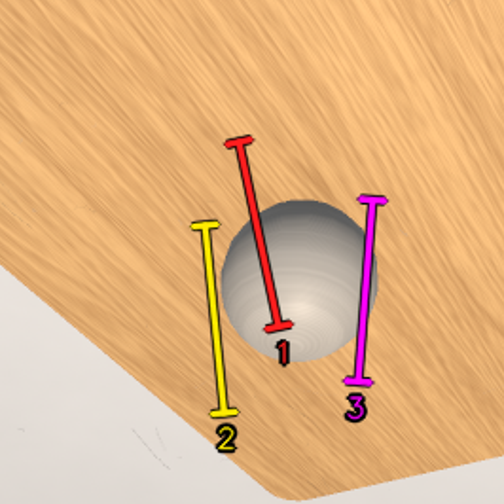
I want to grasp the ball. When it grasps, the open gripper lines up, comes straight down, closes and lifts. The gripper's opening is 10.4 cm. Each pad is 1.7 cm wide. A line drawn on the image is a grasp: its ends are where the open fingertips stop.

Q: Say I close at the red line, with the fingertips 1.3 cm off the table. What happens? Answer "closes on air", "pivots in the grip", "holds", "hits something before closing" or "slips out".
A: holds
